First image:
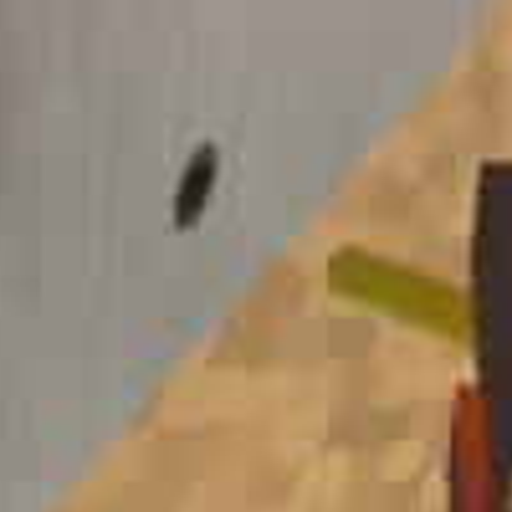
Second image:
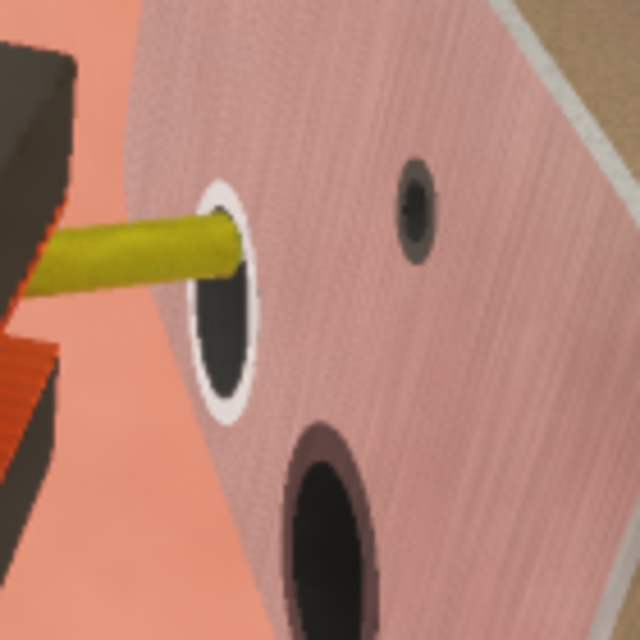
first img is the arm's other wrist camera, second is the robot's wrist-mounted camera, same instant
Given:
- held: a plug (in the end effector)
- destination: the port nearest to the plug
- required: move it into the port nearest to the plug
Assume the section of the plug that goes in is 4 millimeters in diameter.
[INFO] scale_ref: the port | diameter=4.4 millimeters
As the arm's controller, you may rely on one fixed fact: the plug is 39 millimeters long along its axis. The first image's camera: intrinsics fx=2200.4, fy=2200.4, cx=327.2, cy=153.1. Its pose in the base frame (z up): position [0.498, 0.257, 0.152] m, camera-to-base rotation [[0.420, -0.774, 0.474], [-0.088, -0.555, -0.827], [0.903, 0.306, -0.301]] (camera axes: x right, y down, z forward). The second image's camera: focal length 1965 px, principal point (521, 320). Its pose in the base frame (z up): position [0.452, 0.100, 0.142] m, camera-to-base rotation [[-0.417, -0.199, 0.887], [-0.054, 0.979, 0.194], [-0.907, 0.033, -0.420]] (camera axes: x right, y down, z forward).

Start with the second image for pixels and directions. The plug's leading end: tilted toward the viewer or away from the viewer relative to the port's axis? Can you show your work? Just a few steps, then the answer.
If it were straight, the plug would be seen about 73° from end-on
It's seen about 70° from end-on
Its rear end leans 73 - 70 = 3° toward the viewer, so its leading end points away from the viewer
Answer: away

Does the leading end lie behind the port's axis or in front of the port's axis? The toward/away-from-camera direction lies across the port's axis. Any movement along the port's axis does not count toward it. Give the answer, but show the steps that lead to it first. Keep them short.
The second image: leading end at (234, 242), port at (416, 211)
The first image: leading end at (335, 265), port at (195, 187)
Let g be the gap along the axis, d the offset away from the second image's camera, and s the offset downward in the second image
s ≈ 1.8 mm
In the second image it looks 11.3 mm out along the axis: 0.93 g + 0.37 d = 11.3
In the first image it looks 2.0 mm across the axis (down is positive): -0.95 d - 0.32 s = 2.0
Solving: g = 13.2 mm, d = -2.7 mm
Answer: in front

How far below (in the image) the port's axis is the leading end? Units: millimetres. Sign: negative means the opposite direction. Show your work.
Leading end at (234, 242), port at (416, 211)
Gap along the axis ≈ 13.3 mm
Pushed straight in, it lands at (432, 239)
Its miss has a component of 28.2 px toward the bottom of the picture
Scale that way ≈ 15.28 px/mm
Offset = 28.2 / 15.28 = 1.8 mm
Answer: 1.8

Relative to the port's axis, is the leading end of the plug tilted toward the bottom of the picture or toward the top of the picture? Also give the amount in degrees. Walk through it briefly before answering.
Leading end at (234, 242)
10 mm back along its center line: (76, 259)
If it were straight, that would be at (73, 245)
The difference has a component of 14.2 px toward the bottom of the picture
At about 16.73 px/mm, that's 14.2 / 16.73 = 0.8 mm
Its rear end leans asin(0.8 / 10) = 5° that way, so its leading end points toward the top of the picture
Answer: up, 5 deg
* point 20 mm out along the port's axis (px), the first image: (437, 272)
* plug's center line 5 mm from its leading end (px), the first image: (395, 289)
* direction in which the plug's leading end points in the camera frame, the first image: [-0.86, -0.32, 0.40]
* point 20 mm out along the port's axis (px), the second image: (115, 214)
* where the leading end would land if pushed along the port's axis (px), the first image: (174, 208)
